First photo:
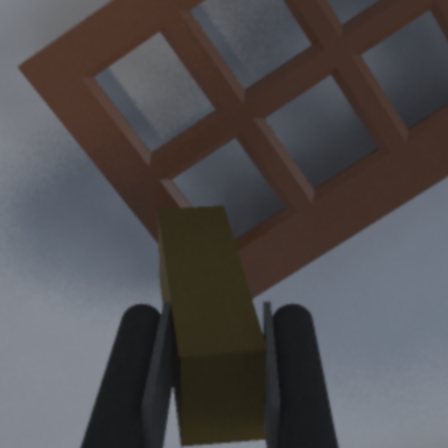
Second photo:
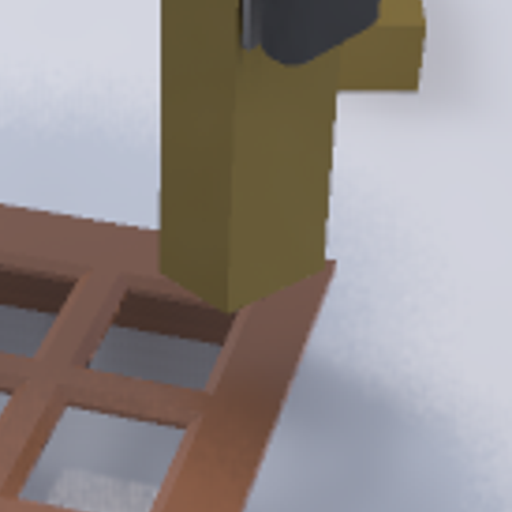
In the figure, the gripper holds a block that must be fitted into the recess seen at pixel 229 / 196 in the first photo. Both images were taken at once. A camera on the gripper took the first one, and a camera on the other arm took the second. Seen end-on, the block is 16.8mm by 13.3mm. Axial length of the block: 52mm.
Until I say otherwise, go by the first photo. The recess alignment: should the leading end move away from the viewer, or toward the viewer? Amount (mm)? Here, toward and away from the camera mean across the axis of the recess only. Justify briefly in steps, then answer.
The first photo: leading end at [191, 244], recess at [229, 196]
The second photo: leading end at [241, 272], recess at [164, 330]
Let g be the gap along the axis, d the offset away from the first photo's camera, and s the offset to the right in the first photo
s ≈ -9.4 mm
In the first photo it looks 7.8 mm out along the axis: 0.39 g + 0.92 d + 0.06 s = 7.8
In the second photo it looks 7.7 mm out along the axis: 0.81 g + 0.44 d + 0.38 s = 7.7
Solving: g = 11.7 mm, d = 4.1 mm
=> 4.1 mm toward
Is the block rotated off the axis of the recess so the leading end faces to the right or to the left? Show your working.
Leading end at [191, 244]
50 mm back along its center line: [221, 390]
If it were straight, that would be at [205, 385]
The difference has a component of 15.4 px to the right
At about 6.51 px/mm, that's 15.4 / 6.51 = 2.4 mm
Its back end leans asin(2.4 / 50) = 3° that way, so its leading end points to the left
=> left
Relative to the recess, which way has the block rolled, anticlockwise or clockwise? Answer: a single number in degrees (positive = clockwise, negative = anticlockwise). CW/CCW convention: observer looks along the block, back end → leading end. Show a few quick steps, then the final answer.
Across its leading end, its midline runs from [158, 246] to [223, 242]
Matched to the recess, that would run from [164, 261] to [218, 226]
So it's rolled about 34° clockwise
=> 34
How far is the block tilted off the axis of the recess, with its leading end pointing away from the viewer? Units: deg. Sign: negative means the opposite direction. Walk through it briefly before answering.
If it were straight, the block would be seen about 26° from end-on
It's seen about 27° from end-on
Its back end leans 27 - 26 = 1° away from the viewer, so its leading end points toward the viewer
=> -1
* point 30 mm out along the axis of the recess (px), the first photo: [243, 259]
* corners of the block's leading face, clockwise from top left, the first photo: [157, 208], [223, 204], [223, 278], [159, 282]
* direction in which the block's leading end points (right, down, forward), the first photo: [-0.14, -0.40, 0.90]
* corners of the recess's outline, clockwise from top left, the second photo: [128, 280], [241, 300], [203, 384], [84, 361]
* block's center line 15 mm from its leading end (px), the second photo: [245, 167]
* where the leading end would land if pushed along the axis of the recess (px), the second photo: [236, 346]
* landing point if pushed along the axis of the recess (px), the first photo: [188, 220]
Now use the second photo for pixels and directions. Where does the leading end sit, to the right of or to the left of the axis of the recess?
right
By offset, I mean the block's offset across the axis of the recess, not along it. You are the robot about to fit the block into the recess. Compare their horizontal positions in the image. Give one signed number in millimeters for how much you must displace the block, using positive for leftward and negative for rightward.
+9.9 mm
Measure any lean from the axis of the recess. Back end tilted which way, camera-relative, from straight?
Away from the camera.
